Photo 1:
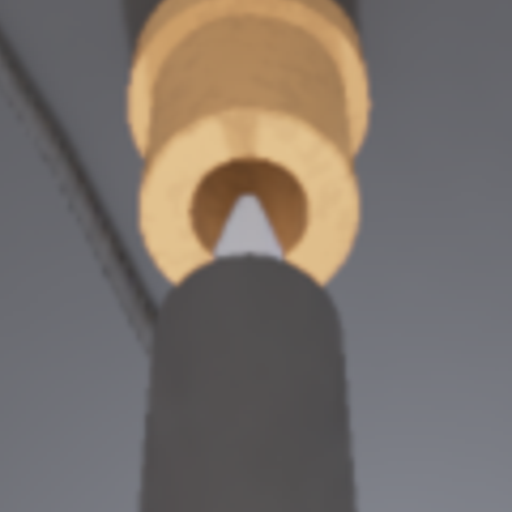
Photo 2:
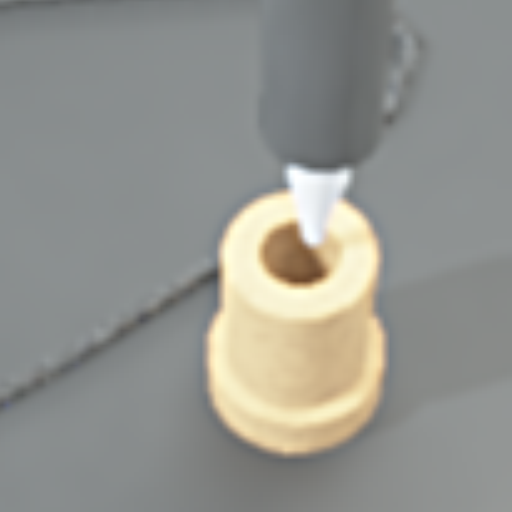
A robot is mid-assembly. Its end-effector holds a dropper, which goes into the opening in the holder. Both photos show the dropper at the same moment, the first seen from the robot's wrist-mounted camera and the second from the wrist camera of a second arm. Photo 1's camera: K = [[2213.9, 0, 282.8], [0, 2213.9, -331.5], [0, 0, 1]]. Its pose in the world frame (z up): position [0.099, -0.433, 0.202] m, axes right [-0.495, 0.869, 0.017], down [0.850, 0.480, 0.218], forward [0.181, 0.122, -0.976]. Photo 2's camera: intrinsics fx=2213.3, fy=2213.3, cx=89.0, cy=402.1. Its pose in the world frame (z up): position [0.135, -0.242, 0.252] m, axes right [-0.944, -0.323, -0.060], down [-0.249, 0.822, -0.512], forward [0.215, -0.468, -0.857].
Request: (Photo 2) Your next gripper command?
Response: Move the dropper 1.7 mm left and 0.6 mm towards the camera. Then slide it straight in.
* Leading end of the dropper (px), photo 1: (247, 206)
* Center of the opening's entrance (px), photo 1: (249, 212)
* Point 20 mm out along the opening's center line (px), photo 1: (249, 333)
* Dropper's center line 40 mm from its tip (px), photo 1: (247, 479)
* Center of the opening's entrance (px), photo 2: (300, 253)
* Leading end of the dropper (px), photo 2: (314, 237)
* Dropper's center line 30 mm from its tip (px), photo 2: (324, 78)
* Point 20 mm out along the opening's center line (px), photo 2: (304, 153)
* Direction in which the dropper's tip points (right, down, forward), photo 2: [0.05, 0.51, 0.86]
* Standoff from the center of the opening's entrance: 2.5 mm
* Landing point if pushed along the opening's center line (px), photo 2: (314, 249)
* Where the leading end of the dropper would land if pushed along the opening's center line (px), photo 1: (247, 193)

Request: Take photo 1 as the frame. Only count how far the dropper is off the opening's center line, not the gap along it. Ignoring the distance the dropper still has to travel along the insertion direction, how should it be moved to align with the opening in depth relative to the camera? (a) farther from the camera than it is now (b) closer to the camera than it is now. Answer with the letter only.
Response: a

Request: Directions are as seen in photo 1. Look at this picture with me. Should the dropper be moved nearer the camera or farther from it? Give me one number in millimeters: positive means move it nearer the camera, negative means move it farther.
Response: -1.8 mm
